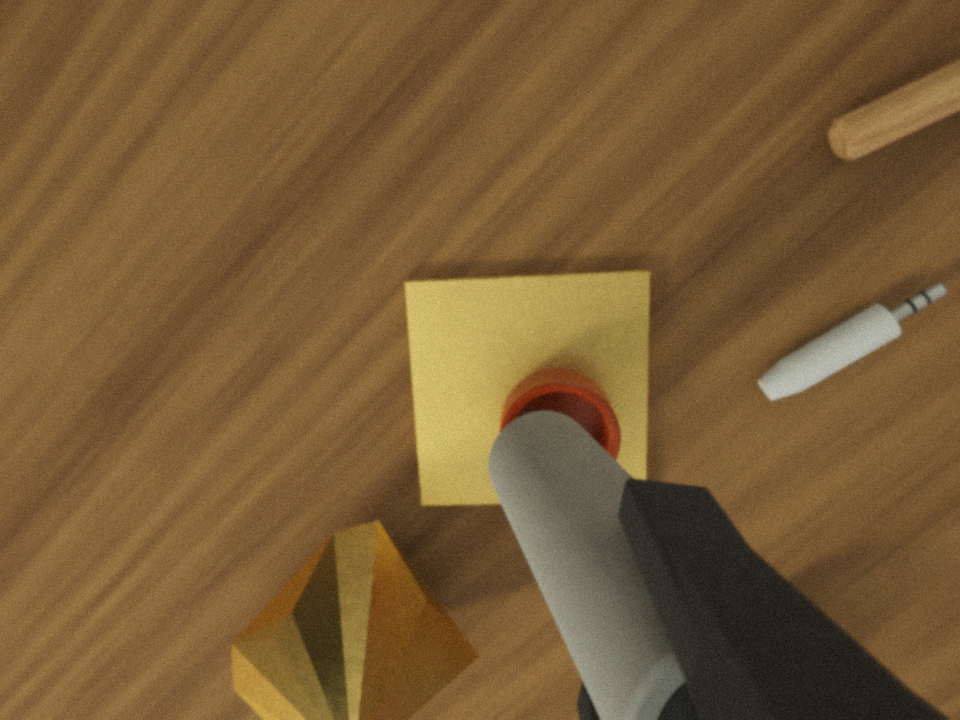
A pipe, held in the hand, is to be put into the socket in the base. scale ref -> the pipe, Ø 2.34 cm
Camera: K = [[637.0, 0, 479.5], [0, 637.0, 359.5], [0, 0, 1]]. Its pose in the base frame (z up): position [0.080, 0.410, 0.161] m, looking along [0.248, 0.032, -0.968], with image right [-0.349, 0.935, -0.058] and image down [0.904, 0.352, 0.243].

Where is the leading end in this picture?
(540, 462)

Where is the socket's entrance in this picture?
(559, 440)

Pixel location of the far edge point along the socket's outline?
(565, 485)

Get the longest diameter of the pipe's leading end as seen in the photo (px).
107 px

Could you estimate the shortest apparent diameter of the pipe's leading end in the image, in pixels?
97 px

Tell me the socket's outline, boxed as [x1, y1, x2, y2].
[510, 393, 609, 485]

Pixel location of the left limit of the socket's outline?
(510, 446)

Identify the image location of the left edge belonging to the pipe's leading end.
(488, 472)

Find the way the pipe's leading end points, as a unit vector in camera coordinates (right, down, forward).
[-0.17, -0.21, 0.96]

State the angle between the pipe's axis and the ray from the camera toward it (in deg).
26°

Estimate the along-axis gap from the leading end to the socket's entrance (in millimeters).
13.8 mm

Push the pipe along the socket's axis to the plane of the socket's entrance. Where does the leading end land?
(538, 439)

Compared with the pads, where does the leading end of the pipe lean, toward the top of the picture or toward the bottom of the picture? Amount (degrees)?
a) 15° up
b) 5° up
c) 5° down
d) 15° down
c

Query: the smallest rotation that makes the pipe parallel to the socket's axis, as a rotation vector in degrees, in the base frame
[12, 6, 0]

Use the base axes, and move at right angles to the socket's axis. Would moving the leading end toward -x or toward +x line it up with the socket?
-x

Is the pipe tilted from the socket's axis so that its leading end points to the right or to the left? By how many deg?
left, 13°

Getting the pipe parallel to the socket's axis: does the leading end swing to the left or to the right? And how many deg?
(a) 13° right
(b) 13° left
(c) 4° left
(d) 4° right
a

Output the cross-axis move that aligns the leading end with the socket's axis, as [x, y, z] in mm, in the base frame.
[-1.5, 4.8, 0.0]

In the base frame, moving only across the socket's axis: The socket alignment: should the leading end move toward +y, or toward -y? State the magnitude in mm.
+y, 4.8 mm

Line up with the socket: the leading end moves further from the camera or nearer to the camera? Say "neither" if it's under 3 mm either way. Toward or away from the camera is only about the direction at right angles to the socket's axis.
neither

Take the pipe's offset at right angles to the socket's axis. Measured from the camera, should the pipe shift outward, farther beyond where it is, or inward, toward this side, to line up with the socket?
Outward
